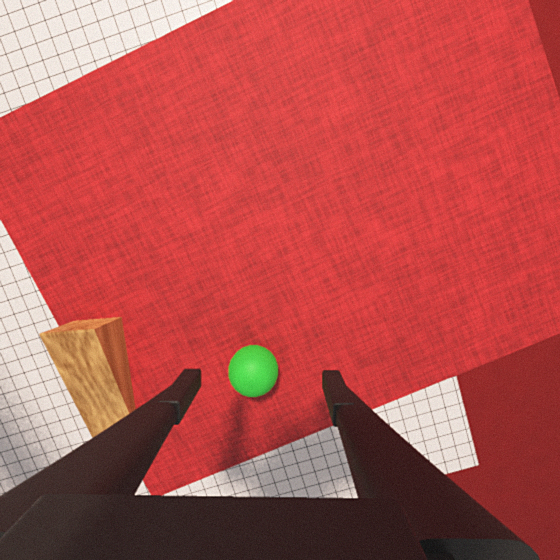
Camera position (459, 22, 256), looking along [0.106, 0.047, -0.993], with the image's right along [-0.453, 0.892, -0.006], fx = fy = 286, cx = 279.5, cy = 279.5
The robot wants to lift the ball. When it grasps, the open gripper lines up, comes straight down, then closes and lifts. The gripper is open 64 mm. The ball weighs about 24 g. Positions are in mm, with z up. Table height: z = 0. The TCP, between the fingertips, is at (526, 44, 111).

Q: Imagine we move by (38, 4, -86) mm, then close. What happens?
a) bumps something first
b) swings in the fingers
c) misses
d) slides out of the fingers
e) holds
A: e

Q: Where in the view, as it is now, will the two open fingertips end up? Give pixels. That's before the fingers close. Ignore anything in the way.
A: (214, 372) and (290, 372)

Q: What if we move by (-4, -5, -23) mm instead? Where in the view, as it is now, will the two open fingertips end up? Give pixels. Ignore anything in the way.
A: (207, 351) and (311, 352)

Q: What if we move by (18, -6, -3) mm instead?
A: (179, 398) and (296, 399)

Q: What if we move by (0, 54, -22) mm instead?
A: (290, 399) and (394, 400)

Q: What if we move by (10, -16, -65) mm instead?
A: (200, 341) and (285, 342)
